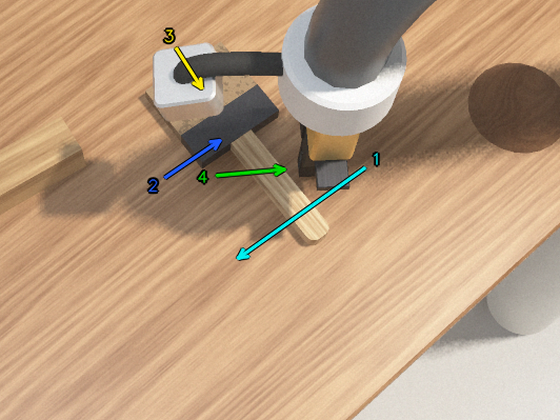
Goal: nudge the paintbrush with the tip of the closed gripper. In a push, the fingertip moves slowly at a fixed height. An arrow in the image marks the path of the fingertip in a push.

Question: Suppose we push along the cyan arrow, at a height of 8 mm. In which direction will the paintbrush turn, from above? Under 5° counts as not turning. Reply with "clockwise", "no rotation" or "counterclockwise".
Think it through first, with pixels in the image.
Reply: The push goes from (364, 168) to (238, 257).
In the image, it goes mostly left.
The center of mass is at (232, 129).
The push's line passes below the center of mass.
Pushing left, below the center of mass, turns it clockwise.
Answer: clockwise
